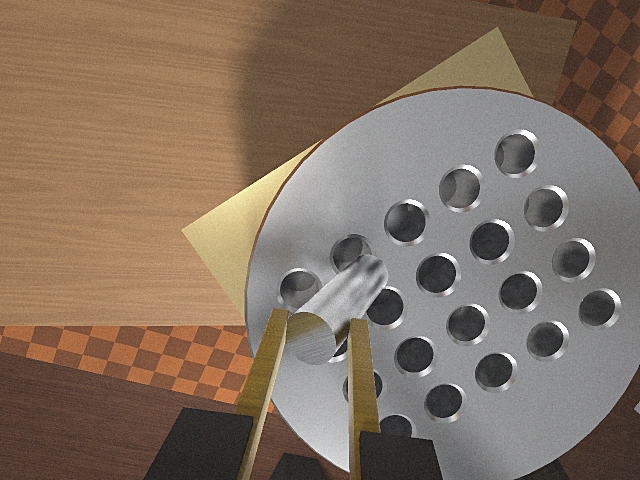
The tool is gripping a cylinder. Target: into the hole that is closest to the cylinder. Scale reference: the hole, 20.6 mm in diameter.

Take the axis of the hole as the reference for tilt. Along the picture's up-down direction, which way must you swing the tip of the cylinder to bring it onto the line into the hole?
Downward
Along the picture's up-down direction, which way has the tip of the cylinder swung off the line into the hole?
Upward
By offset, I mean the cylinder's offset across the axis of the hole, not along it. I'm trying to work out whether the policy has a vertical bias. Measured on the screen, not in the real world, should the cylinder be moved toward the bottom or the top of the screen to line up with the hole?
Top
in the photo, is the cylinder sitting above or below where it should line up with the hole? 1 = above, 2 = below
2
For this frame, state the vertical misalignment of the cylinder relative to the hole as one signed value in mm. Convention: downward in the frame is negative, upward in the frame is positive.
-7.1 mm
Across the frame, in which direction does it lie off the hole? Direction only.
right
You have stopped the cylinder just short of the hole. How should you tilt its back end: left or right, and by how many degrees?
Right, 27°
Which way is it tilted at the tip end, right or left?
right
